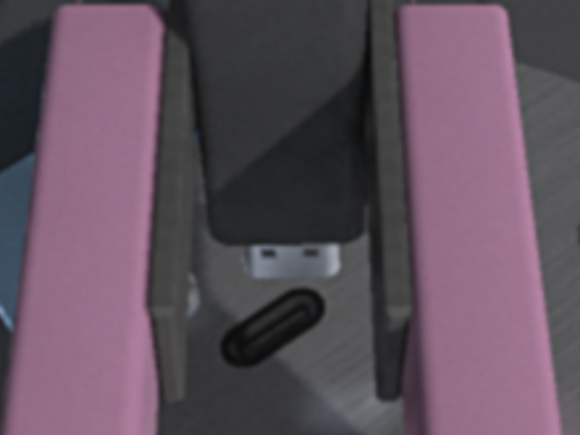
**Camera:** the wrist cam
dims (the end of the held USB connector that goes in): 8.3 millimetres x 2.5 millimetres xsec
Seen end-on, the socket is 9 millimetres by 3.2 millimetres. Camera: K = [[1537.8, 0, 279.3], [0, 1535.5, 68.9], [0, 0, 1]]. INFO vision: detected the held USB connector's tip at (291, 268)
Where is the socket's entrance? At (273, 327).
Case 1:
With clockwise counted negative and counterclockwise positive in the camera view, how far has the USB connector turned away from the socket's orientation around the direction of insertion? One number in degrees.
-33°
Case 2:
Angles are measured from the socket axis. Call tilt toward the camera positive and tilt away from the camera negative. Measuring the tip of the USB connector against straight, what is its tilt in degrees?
+3°
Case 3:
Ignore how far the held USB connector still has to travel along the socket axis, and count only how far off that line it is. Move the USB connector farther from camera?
Yes
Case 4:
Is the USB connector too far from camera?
No
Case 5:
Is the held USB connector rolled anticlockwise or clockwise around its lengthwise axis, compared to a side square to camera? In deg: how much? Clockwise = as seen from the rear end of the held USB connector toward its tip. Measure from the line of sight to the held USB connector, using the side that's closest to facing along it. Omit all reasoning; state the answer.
4 degrees clockwise
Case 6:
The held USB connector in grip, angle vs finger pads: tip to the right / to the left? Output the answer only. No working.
Right
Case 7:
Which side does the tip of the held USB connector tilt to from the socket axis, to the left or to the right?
Left
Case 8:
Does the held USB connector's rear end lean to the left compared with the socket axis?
No
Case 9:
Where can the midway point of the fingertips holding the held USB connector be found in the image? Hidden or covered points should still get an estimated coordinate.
(279, 39)
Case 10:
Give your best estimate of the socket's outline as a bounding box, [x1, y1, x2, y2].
[230, 296, 315, 359]
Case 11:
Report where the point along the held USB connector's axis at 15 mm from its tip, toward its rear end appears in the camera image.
(283, 143)
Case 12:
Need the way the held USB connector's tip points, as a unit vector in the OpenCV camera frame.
[0.05, 0.76, 0.65]
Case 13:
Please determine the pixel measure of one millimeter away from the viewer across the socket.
8.8
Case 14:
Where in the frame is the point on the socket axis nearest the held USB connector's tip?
(248, 263)
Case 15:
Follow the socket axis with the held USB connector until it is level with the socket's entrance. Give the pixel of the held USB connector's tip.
(314, 332)
